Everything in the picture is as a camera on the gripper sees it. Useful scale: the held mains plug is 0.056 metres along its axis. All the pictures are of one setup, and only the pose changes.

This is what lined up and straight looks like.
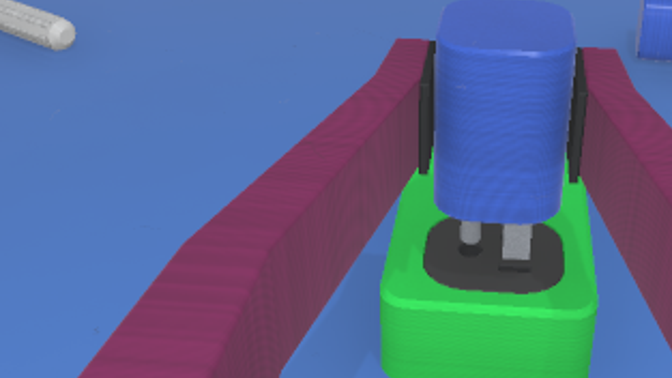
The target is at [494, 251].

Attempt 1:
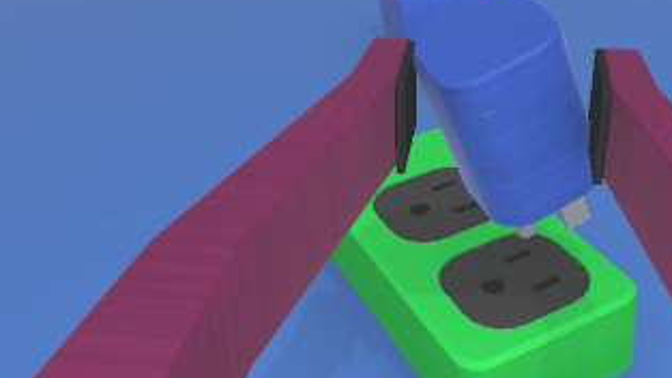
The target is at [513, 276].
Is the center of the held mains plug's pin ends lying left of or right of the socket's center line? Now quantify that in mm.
right, 8.7 mm

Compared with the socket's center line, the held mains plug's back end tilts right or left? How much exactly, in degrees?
left, 14 degrees
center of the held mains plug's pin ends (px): [547, 220]
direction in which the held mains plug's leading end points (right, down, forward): [0.32, 0.75, 0.58]
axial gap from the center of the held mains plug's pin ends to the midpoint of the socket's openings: 11.0 mm

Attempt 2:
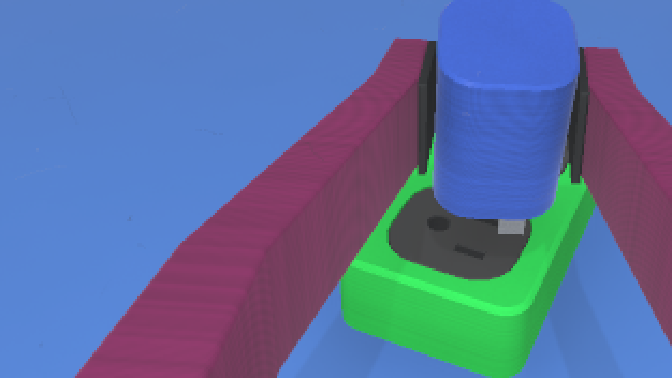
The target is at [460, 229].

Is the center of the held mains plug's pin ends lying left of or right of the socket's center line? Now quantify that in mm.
right, 7.0 mm

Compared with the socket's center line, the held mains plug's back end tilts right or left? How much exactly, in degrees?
right, 1 degree
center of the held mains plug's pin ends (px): [489, 212]
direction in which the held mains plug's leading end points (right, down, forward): [-0.04, 0.70, 0.71]
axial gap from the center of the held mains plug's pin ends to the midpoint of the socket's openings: 3.5 mm

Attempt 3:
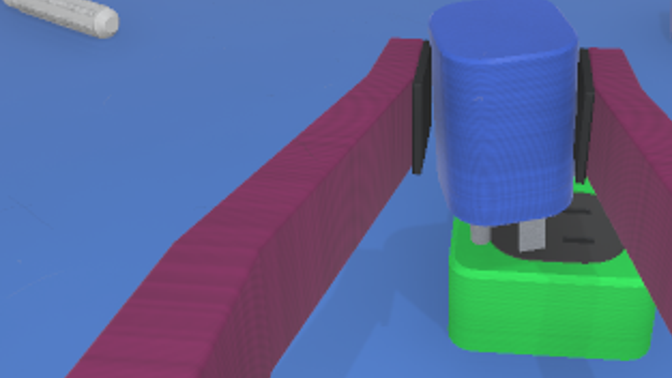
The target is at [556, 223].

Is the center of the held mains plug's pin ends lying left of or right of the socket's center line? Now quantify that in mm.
left, 12.6 mm

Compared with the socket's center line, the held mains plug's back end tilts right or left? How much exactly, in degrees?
left, 3 degrees
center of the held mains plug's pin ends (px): [504, 236]
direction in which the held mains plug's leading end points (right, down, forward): [0.05, 0.85, 0.53]
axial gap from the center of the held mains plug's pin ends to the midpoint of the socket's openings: 0.6 mm

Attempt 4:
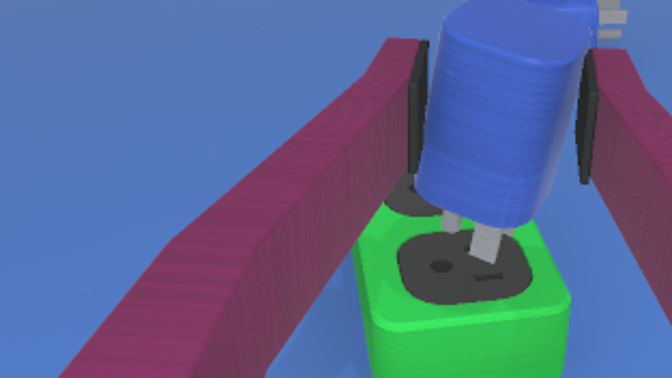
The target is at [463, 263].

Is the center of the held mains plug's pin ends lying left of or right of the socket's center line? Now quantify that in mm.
right, 1.9 mm

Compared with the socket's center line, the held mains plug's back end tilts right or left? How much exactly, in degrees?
right, 8 degrees
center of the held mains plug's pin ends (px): [472, 237]
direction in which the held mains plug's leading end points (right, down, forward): [-0.16, 0.85, 0.50]
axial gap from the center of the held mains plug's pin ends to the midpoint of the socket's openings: 15.3 mm

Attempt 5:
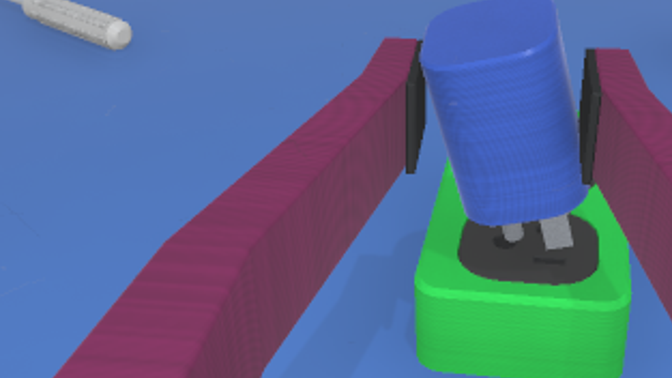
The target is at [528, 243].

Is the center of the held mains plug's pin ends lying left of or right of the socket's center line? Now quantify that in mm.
right, 2.1 mm

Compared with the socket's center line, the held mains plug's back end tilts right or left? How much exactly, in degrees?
left, 13 degrees
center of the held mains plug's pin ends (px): [538, 233]
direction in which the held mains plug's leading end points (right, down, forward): [0.24, 0.82, 0.51]
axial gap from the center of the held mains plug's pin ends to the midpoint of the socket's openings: 3.1 mm

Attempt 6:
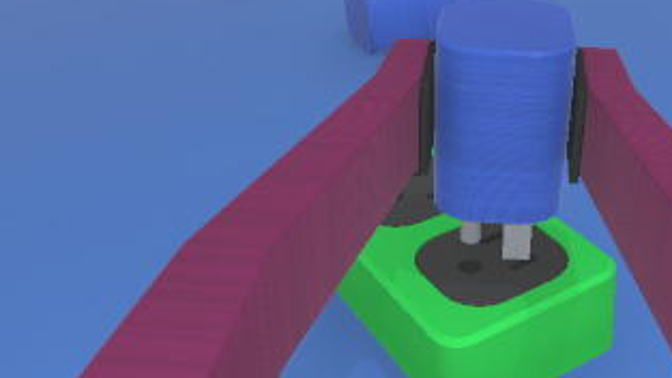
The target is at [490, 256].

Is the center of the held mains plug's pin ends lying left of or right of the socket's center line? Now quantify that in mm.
right, 1.1 mm

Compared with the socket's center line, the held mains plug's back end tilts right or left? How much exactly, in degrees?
right, 4 degrees
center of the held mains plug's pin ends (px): [494, 241]
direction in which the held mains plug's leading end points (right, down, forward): [-0.02, 0.87, 0.48]
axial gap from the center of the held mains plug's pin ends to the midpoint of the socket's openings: 3.3 mm

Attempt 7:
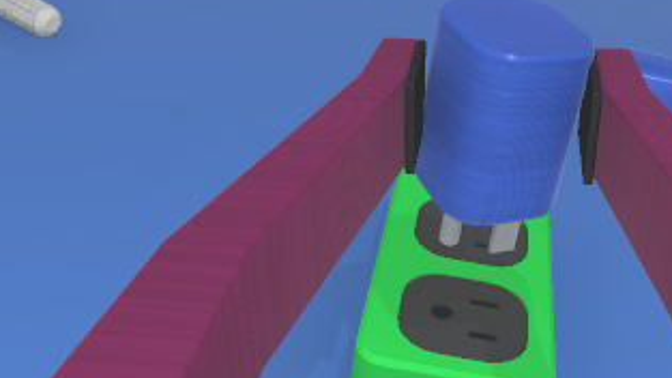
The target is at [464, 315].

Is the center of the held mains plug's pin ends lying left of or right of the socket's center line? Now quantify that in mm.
left, 2.7 mm

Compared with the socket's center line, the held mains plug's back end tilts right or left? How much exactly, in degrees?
0 degrees
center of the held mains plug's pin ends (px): [470, 237]
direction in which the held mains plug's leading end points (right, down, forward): [-0.16, 0.86, 0.49]
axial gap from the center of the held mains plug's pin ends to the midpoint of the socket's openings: 27.2 mm
